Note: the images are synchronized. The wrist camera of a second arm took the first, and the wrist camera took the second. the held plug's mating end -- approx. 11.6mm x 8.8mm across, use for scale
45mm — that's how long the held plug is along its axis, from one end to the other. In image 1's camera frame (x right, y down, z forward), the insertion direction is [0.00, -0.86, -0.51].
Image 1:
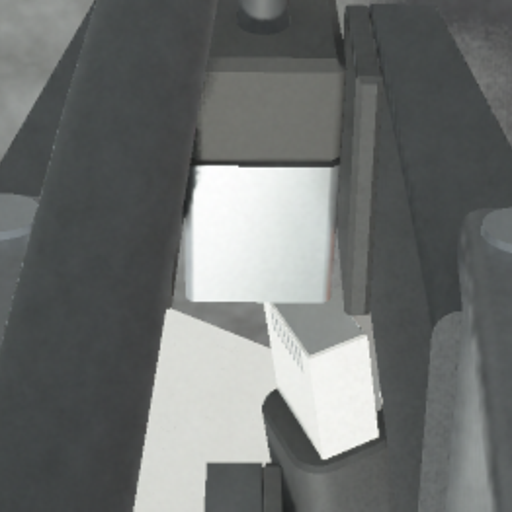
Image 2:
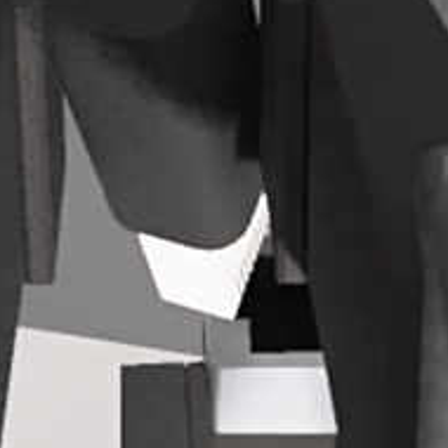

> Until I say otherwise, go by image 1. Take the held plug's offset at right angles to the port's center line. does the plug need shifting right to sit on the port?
no

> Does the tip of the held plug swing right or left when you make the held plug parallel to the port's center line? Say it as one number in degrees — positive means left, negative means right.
-8

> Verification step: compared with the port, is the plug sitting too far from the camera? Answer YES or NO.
YES

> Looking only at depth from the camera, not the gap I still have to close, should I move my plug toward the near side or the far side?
Toward the near side.

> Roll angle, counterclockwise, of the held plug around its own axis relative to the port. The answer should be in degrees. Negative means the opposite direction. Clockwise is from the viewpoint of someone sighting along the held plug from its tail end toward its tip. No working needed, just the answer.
-22

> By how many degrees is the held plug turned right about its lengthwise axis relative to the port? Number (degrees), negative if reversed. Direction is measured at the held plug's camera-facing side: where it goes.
22
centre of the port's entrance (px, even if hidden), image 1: [256, 253]
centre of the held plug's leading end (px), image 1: [313, 312]
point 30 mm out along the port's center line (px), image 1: [250, 459]
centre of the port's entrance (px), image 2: [283, 293]
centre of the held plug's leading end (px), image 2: [219, 252]
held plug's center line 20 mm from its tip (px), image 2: [186, 140]
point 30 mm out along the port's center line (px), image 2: [302, 126]
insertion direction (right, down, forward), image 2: [0.07, 0.61, 0.79]
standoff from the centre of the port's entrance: 8 mm
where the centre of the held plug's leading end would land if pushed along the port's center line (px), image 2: [218, 291]
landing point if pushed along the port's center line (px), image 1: [316, 252]
